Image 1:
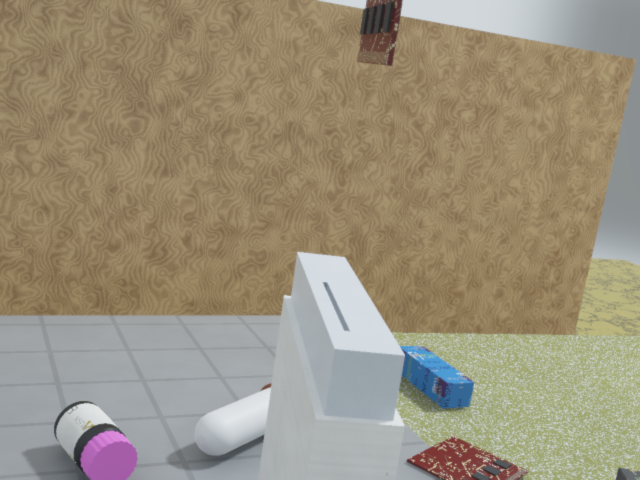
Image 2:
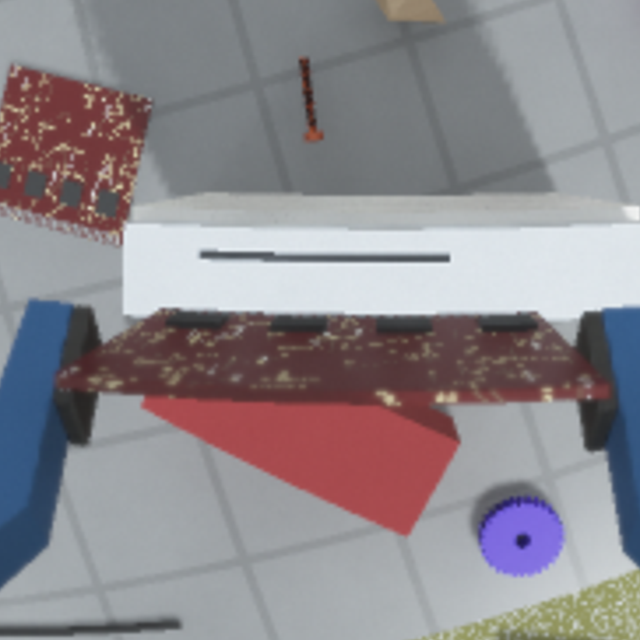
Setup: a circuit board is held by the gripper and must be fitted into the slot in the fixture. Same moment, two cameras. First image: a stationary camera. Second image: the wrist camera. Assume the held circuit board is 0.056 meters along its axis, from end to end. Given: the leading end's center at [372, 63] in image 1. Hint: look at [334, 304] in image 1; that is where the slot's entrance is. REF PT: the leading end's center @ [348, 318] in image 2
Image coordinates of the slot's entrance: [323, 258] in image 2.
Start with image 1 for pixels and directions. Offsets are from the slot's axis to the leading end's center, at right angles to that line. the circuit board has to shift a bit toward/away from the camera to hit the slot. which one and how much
toward, 7.6 mm
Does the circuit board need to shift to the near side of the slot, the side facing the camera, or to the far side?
near
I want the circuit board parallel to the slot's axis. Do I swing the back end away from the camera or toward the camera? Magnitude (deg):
Away, 0.8 degrees
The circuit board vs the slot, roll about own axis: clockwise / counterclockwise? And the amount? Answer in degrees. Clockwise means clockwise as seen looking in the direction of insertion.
0.0 degrees
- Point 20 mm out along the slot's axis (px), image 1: [343, 250]
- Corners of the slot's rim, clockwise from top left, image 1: [322, 282], [327, 282], [350, 331], [343, 330]
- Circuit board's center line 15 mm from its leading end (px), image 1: [379, 18]
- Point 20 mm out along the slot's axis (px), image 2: [319, 266]
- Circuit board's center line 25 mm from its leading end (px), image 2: [341, 346]
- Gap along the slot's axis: 84.6 mm
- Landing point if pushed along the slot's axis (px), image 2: [357, 265]
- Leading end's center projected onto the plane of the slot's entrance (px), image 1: [336, 298]
